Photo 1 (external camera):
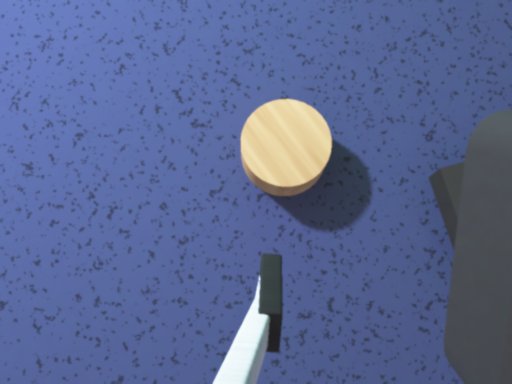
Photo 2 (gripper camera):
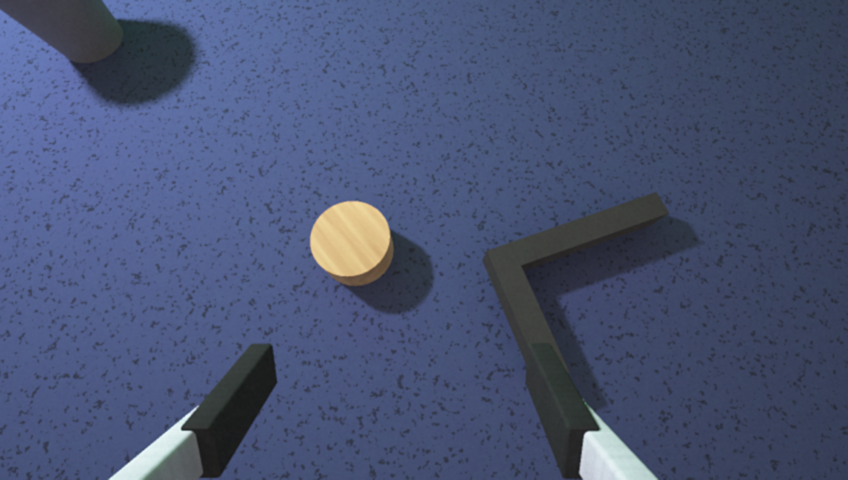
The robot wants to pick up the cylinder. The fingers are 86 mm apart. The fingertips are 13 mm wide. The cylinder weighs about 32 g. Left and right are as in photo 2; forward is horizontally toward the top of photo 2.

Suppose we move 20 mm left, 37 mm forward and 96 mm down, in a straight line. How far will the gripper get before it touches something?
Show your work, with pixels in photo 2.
Path of the gripper's tip: (400, 363) to (379, 304)
Height above the table: 119 mm to 23 mm
Nothing is in the way.
Answer: All the way
